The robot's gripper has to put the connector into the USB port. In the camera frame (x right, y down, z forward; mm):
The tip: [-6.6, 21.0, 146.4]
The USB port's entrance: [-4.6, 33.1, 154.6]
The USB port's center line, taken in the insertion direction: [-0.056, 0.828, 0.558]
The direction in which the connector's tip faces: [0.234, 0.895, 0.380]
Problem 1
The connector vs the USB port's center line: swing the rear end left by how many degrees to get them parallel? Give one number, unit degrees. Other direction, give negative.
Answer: -17
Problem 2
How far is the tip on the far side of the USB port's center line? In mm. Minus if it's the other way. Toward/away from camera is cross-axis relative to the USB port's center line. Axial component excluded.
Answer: -0.1
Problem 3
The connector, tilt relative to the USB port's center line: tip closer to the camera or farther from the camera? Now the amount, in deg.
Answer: closer, 11 degrees
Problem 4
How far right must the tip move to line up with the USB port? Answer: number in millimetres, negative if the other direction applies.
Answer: 2.8
